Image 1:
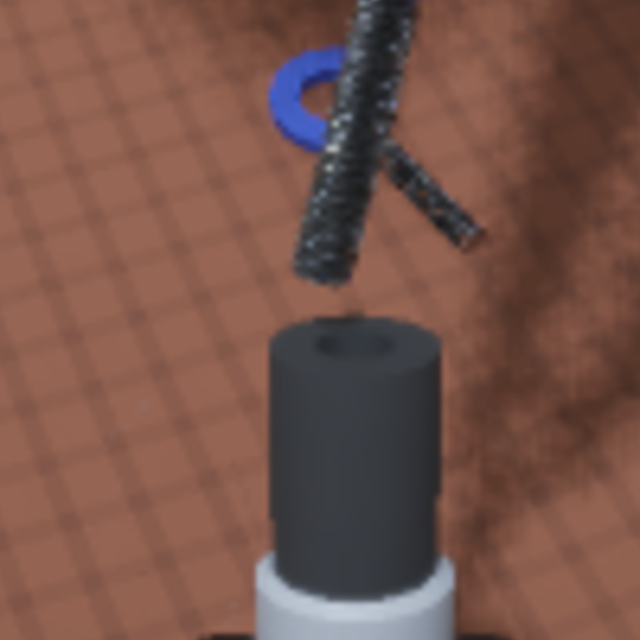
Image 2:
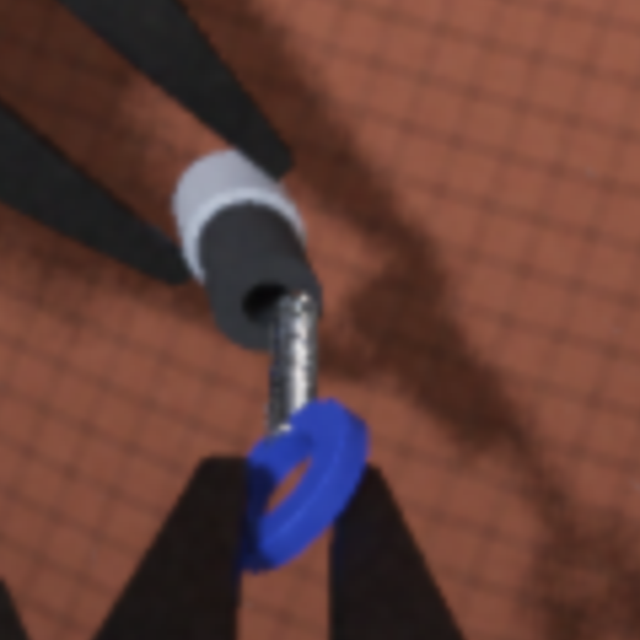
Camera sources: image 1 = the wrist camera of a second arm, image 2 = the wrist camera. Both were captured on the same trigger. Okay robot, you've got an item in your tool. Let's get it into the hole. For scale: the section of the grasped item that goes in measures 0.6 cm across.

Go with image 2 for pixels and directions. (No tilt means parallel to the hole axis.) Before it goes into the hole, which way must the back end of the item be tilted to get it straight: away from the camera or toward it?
The back end must be tilted 5° toward the camera.
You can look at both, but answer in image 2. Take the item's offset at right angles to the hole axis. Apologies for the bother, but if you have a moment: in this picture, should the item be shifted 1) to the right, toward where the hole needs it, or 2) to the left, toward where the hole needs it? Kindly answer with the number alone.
2
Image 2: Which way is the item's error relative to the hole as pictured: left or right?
Right
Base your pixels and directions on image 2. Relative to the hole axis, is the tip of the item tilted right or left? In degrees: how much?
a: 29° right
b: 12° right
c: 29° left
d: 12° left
b
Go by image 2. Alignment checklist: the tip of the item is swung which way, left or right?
right
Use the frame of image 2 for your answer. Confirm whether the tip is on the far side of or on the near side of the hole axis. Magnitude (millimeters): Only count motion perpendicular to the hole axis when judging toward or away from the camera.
0.7 mm to the near side
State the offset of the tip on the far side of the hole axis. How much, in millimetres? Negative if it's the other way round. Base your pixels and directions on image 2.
-0.7
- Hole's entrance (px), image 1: (355, 344)
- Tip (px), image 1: (320, 274)
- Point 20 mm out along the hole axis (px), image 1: (355, 142)
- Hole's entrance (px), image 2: (268, 304)
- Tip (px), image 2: (296, 310)
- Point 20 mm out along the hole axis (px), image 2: (289, 361)
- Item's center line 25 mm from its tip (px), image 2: (291, 413)
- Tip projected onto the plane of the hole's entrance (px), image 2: (288, 292)
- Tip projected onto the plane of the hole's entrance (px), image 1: (320, 340)
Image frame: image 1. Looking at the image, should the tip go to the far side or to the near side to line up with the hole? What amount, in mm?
1.1 mm to the near side
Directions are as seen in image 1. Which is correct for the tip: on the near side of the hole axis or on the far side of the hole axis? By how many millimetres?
1.1 mm to the far side
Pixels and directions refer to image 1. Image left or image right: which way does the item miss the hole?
Image left
